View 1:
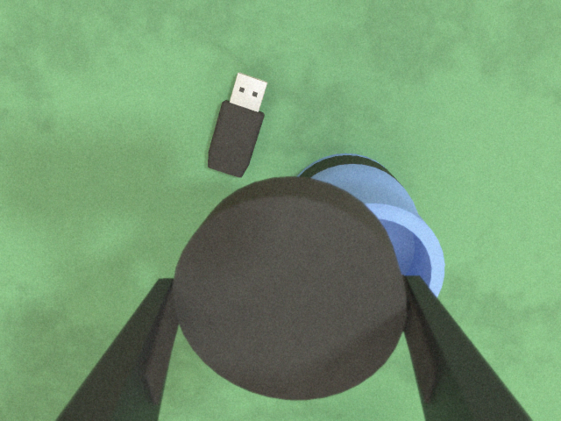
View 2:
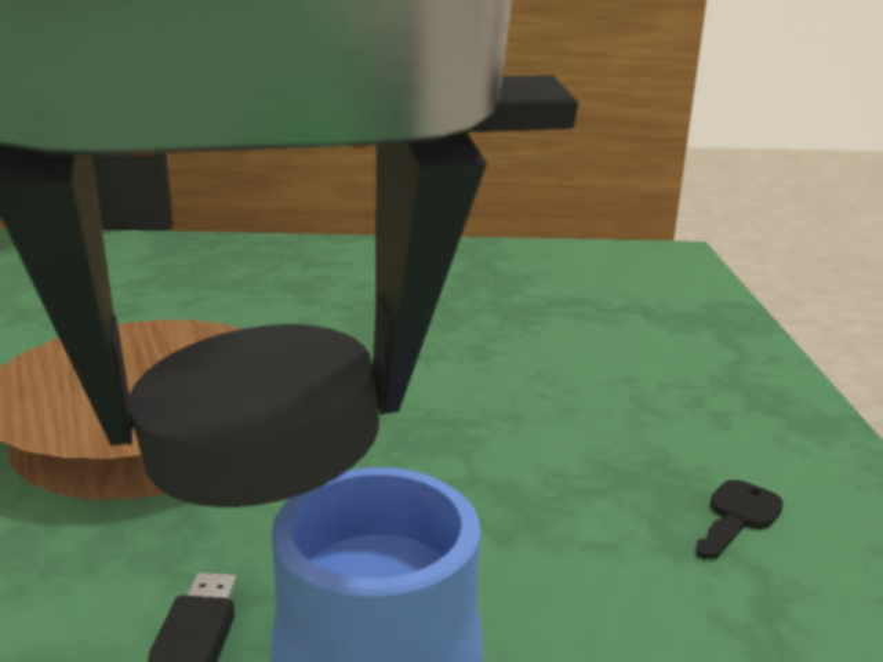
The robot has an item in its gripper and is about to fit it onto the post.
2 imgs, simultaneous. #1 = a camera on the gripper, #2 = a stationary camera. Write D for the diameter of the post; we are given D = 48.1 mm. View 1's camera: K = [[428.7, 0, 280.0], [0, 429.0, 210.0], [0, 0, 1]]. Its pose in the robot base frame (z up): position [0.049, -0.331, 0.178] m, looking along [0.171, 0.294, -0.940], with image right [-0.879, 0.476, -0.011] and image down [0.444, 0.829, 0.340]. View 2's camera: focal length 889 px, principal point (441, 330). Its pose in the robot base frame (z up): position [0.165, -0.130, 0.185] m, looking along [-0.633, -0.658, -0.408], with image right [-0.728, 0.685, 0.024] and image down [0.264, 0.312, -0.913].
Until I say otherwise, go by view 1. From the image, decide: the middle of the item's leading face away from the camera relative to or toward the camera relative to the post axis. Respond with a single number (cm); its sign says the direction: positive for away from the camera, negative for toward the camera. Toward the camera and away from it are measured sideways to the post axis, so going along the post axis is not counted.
-1.65
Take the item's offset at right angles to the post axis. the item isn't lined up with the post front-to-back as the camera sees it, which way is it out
forward, toward the camera
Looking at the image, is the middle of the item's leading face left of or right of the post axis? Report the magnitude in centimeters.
left, 2.04 cm
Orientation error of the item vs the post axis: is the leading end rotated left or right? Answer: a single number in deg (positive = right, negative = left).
6.2
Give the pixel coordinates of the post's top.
(367, 277)
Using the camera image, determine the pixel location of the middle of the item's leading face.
(292, 274)
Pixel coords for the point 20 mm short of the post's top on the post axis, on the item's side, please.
(381, 314)
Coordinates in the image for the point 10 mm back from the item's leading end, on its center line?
(288, 294)
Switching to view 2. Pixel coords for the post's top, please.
(376, 522)
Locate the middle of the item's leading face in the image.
(264, 436)
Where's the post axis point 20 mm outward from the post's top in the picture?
(376, 448)
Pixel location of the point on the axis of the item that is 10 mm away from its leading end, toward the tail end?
(256, 398)
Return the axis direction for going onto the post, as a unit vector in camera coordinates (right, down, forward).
[-0.02, 0.91, 0.41]
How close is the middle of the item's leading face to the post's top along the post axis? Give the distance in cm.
1.94 cm
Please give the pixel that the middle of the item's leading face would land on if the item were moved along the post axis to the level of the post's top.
(268, 507)
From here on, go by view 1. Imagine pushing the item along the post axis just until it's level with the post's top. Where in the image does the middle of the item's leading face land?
(291, 243)
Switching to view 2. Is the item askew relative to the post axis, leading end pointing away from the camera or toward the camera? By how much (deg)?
away, 1.1°
